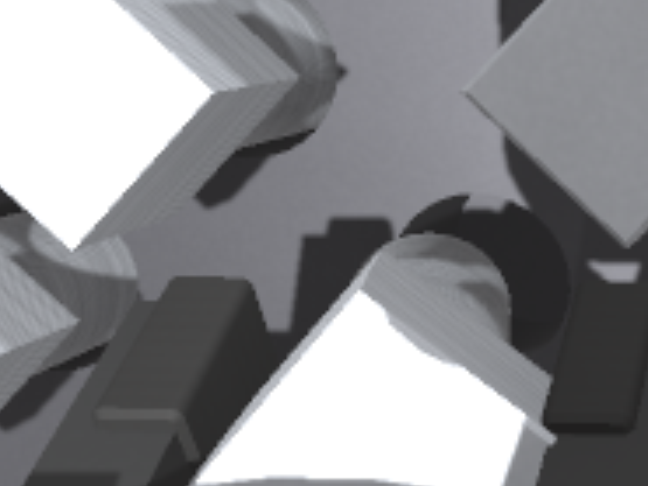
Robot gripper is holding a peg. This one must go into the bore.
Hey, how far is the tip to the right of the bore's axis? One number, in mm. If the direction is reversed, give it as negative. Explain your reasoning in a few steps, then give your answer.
Tip at (430,308), bore at (479,283)
Gap along the axis ≈ 4.5 mm
Pushed straight in, it lands at (444,299)
Its miss has a component of 36.0 px left
Scale that way ≈ 9.76 px/mm
Offset = 36.0 / 9.76 = 3.7 mm
Answer: -3.7
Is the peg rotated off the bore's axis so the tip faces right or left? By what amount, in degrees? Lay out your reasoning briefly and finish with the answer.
Tip at (430,308)
50 mm back along its center line: (392,445)
If it were straight, that would be at (202,463)
The difference has a component of 182.2 px right
At about 14.41 px/mm, that's 182.2 / 14.41 = 12.6 mm
Its back end leans asin(12.6 / 50) = 15° that way, so its tip points left
Answer: Left, 15 degrees
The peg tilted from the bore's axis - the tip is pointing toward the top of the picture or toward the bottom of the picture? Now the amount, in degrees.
Down, 1 degree
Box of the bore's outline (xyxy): [389, 194, 569, 370]
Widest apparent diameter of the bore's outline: 185 px
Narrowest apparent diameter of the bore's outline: 173 px
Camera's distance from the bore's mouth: 16.8 cm
